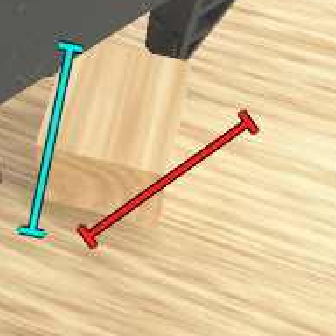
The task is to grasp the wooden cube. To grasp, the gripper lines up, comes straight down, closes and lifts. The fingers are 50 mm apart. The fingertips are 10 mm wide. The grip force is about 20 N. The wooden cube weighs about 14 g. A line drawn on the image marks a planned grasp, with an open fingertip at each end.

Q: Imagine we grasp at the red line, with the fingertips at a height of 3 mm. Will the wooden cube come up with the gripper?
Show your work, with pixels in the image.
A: Open fingertips: (87, 236) and (248, 122)
Way in: clear.
The fingers overlap it by 26 mm from their tips.
They meet a corner or a slope.
That's too steep for friction to hold.
Answer: No.
